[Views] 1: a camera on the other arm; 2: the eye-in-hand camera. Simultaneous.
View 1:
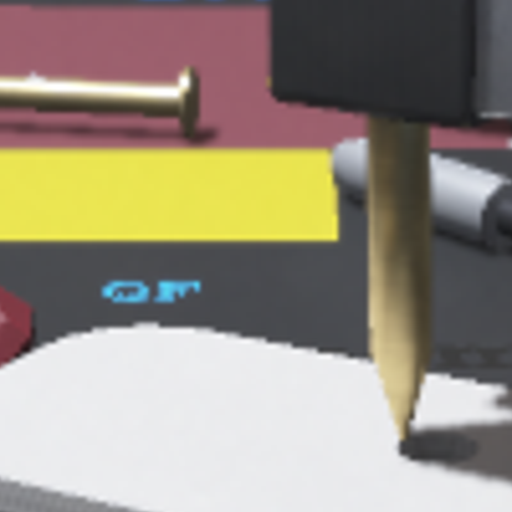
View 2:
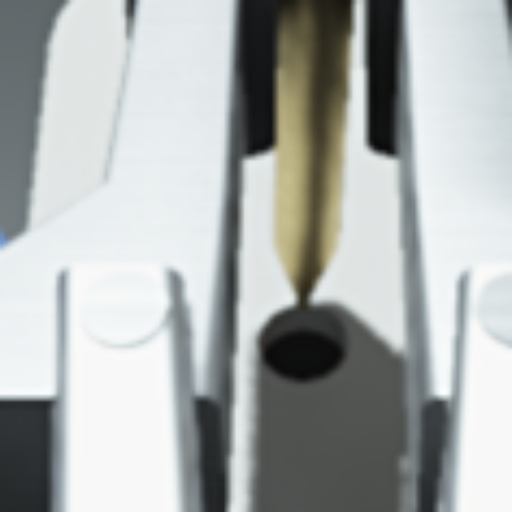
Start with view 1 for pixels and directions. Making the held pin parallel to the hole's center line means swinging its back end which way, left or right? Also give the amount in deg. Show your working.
Bottom at (403, 438)
20 mm back along its center line: (400, 235)
If it were straight, that would be at (406, 239)
The difference has a component of 6.3 px left
At about 10.79 px/mm, that's 6.3 / 10.79 = 0.6 mm
Its back end leans asin(0.6 / 20) = 2° that way, so its bottom points right
Answer: 2° right
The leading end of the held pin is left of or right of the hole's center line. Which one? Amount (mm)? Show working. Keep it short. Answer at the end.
Bottom at (403, 438), hole at (437, 447)
Gap along the axis ≈ 0.2 mm
Pushed straight in, it lands at (403, 440)
Its miss has a component of 33.8 px left
Scale that way ≈ 10.44 px/mm
Offset = 33.8 / 10.44 = 3.2 mm
Answer: 3.2 mm left
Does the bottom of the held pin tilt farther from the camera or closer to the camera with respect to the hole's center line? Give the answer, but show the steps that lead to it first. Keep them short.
Bottom at (403, 438)
20 mm back along its center line: (400, 235)
If it were straight, that would be at (406, 239)
The difference has a component of 3.7 px farther from the camera
At about 3.24 px/mm, that's 3.7 / 3.24 = 1.1 mm
Its back end leans asin(1.1 / 20) = 3° that way, so its bottom points closer to the camera
Answer: closer
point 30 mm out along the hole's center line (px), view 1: (443, 140)
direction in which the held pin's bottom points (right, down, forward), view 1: [0.01, 0.94, 0.34]
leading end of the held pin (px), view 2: (302, 305)
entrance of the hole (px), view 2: (303, 341)
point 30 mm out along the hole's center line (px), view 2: (300, 114)
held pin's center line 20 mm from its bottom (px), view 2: (310, 149)
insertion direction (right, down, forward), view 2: [0.00, 0.76, 0.65]
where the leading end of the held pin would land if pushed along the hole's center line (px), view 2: (302, 306)
